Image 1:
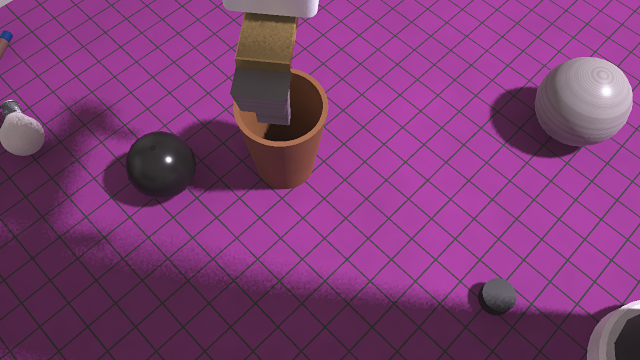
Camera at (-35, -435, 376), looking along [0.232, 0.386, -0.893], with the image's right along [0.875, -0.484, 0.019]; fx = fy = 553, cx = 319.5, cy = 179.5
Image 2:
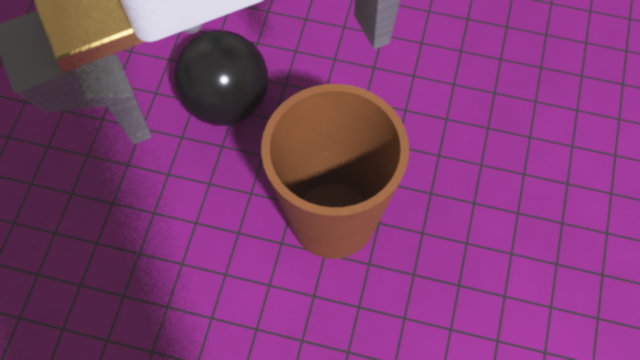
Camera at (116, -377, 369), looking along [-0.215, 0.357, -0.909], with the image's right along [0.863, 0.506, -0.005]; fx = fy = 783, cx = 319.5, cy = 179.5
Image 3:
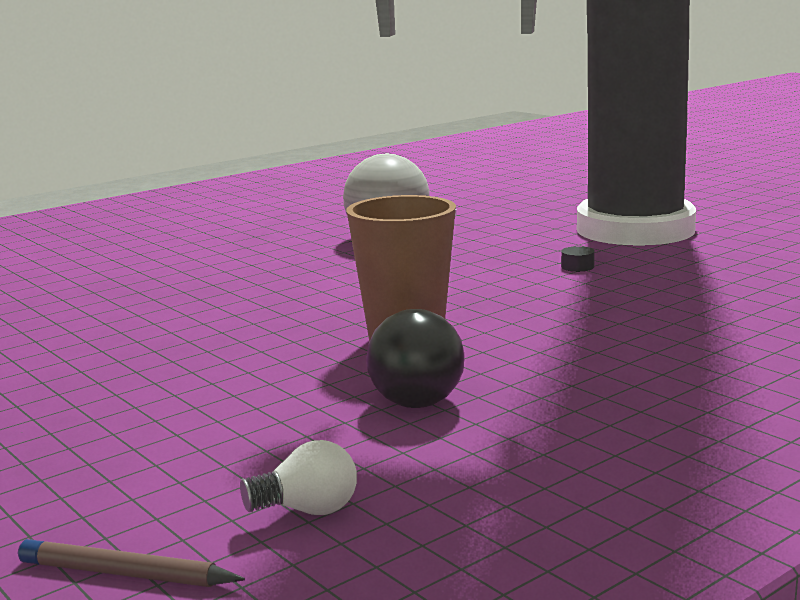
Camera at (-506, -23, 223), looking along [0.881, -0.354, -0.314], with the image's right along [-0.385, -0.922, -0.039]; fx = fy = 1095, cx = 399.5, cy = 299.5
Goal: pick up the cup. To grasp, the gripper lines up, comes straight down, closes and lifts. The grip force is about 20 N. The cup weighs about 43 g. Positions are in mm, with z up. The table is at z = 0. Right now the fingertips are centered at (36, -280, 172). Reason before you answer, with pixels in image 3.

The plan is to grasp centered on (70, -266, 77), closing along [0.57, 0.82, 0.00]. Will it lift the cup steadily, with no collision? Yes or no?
Open fingertips: (356, 199) and (473, 200)
Their height above the table: 77 mm
Way in: clear.
The fingers overlap it by 3 mm from their tips.
They meet a corner or a slope.
That's too steep for friction to hold.
Answer: No
